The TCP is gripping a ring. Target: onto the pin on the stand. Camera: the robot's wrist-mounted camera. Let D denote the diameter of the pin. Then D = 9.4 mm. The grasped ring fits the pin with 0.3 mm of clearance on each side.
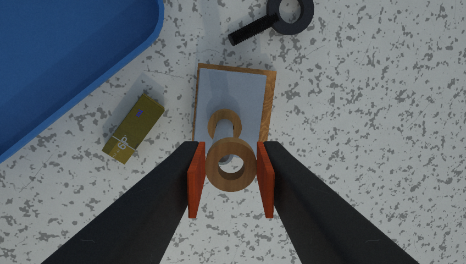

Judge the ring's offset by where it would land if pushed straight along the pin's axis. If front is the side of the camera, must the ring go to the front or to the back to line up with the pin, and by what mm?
To the front, 1.6 mm.

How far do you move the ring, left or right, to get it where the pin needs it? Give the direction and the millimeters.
3.7 mm left

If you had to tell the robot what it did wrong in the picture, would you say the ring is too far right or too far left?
I'd say it's too far right.

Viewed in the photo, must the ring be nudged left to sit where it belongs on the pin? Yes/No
Yes
